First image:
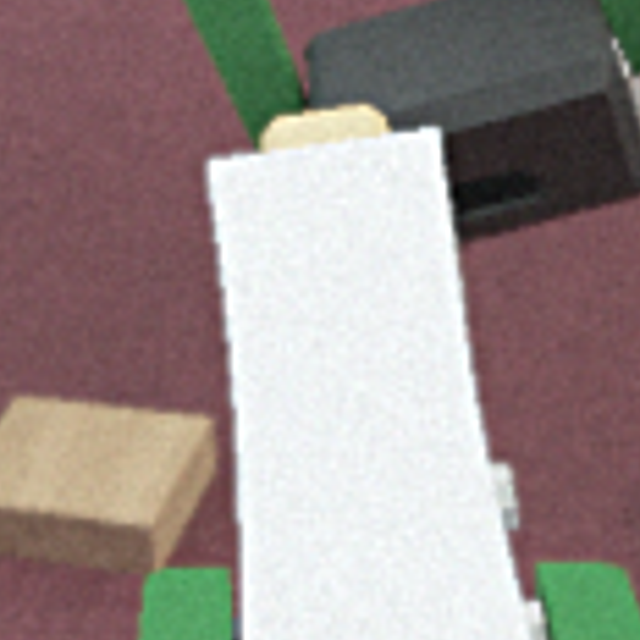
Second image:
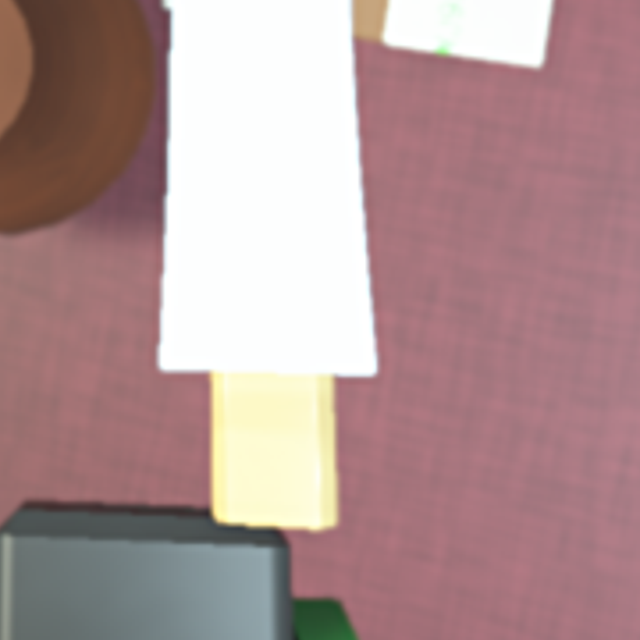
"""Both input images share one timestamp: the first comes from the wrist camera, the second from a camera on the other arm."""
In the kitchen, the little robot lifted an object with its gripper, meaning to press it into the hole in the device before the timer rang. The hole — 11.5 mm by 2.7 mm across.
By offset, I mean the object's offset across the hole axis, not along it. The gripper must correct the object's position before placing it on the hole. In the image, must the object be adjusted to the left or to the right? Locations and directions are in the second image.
To the left
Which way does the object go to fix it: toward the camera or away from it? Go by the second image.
Away from the camera, 10.8 mm.
